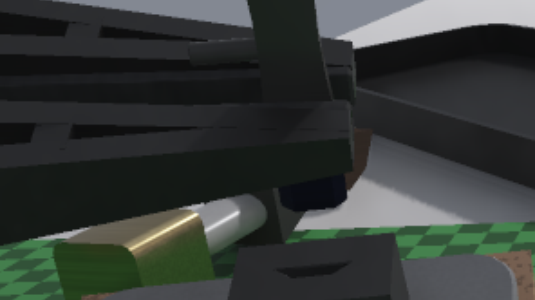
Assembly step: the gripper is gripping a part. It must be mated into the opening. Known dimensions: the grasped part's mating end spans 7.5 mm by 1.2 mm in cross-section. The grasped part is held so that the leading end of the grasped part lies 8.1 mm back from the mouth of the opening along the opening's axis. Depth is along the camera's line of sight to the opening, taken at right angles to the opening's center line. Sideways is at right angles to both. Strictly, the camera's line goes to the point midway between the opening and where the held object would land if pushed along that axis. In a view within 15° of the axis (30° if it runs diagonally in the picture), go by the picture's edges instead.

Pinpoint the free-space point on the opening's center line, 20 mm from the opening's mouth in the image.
[270, 132]
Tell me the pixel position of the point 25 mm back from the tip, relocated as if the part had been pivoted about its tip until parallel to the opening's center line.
[259, 13]
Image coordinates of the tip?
[315, 206]
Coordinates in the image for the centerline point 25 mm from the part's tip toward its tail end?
[285, 23]
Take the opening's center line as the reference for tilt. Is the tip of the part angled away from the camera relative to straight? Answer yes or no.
yes
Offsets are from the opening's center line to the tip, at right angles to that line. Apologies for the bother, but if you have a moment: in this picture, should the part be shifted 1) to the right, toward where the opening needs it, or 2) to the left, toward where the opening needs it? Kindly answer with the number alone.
2
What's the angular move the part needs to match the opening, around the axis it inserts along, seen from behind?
7.4 degrees clockwise
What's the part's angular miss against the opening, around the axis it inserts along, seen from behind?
7.4 degrees counterclockwise
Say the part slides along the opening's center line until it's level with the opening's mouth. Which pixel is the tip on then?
[330, 259]
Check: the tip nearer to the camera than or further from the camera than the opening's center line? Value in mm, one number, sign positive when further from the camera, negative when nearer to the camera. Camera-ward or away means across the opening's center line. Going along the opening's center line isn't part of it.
1.2
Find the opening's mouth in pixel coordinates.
[312, 270]
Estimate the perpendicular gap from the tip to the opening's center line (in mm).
2.6 mm
